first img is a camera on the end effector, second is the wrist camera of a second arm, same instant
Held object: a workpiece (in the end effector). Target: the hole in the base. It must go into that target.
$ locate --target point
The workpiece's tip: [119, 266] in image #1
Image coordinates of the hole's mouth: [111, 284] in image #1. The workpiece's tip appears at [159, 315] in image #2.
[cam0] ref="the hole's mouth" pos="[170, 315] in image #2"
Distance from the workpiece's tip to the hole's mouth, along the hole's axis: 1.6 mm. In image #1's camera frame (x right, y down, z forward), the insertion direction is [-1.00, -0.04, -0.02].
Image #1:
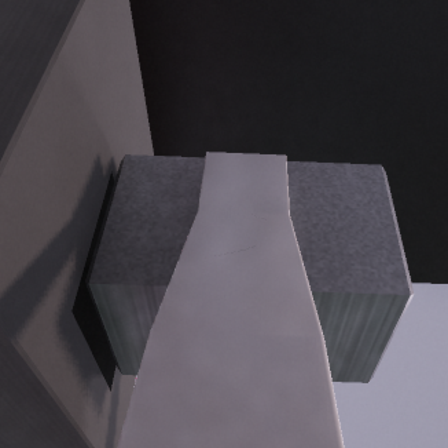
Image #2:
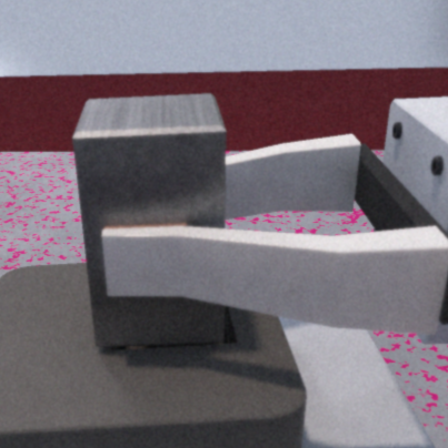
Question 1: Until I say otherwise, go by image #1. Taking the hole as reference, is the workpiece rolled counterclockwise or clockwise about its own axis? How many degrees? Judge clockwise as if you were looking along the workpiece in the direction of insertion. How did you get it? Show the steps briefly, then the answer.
Across its tip, its midline runs from [103, 330] to [132, 214]
Matched to the hole, that would run from [104, 331] to [131, 212]
So it's rolled about 2° clockwise
Final answer: clockwise, 2°
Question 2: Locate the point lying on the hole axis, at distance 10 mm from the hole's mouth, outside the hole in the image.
[152, 285]
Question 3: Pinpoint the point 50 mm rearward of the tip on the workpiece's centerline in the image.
[324, 274]
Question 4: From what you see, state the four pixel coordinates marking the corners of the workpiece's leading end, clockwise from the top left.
[120, 161], [141, 256], [117, 368], [85, 281]
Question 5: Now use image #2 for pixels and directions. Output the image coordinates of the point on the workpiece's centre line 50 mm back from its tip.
[151, 160]
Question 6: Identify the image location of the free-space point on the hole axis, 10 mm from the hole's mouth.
[169, 288]
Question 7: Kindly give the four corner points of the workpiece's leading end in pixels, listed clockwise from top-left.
[107, 291], [211, 287], [219, 342], [100, 347]
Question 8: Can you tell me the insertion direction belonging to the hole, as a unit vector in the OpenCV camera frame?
[0.05, 0.84, 0.54]
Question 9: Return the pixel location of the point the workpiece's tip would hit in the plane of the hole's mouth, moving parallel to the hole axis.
[159, 319]
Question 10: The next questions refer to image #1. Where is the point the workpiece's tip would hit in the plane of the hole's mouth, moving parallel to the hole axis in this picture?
[112, 266]
